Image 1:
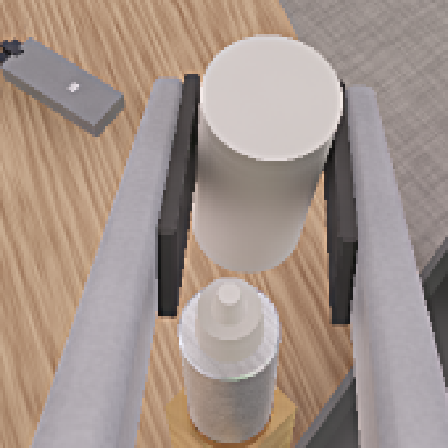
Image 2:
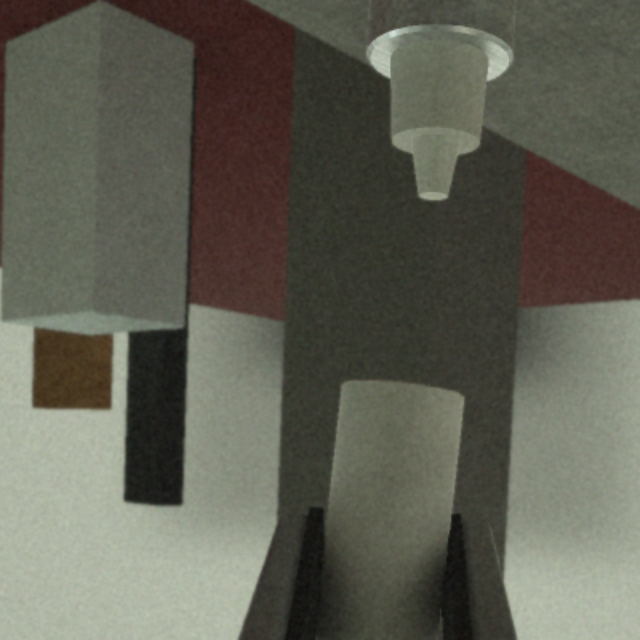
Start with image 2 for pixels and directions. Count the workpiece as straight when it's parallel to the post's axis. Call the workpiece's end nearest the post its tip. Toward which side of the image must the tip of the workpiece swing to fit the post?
Left
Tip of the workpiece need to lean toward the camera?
Yes
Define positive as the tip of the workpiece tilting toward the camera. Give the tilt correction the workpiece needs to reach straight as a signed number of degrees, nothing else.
4
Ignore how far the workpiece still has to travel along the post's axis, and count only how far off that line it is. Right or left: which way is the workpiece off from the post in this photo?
It's off to the left.
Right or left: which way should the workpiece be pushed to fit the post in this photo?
It should be pushed to the right.
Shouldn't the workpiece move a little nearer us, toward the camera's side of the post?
Yes
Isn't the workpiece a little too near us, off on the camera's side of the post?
No
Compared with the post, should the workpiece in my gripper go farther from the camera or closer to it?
It should go closer to the camera.
